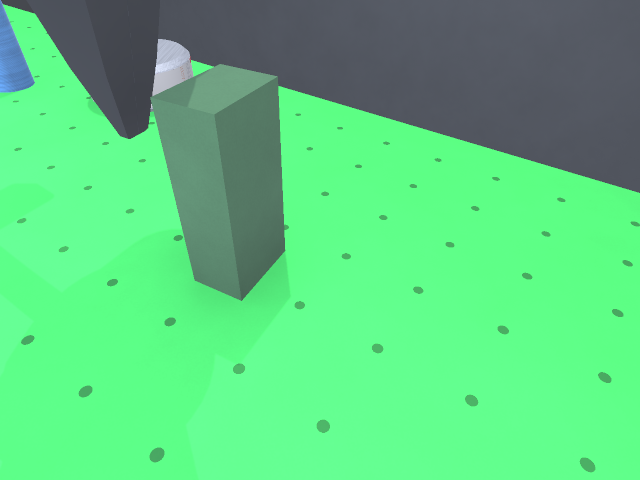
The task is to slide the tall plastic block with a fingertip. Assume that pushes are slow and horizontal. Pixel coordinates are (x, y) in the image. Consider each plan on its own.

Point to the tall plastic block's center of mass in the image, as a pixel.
[231, 189]

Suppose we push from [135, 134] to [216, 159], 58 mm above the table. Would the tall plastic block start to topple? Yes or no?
Yes

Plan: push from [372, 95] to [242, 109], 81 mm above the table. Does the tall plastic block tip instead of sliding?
Yes.
